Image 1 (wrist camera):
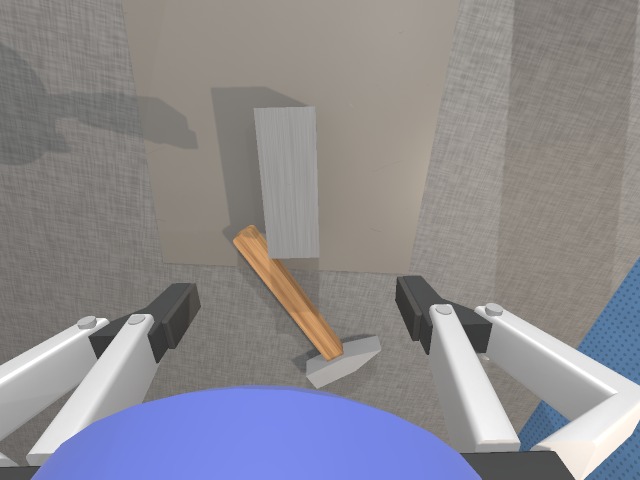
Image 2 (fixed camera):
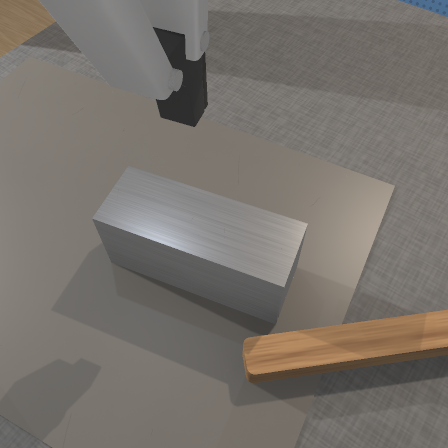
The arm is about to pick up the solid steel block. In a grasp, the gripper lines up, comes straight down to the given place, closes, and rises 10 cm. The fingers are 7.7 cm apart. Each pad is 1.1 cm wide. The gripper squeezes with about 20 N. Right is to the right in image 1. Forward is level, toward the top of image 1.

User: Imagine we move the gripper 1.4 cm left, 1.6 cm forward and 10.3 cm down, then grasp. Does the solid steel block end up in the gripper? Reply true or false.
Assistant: false

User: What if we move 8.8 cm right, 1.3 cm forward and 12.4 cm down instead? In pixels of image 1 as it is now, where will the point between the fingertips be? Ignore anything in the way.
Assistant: [421, 189]

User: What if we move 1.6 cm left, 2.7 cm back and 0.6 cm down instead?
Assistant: [264, 336]

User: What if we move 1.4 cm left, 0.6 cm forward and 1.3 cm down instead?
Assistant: [264, 262]

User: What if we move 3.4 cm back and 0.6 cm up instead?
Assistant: [298, 368]
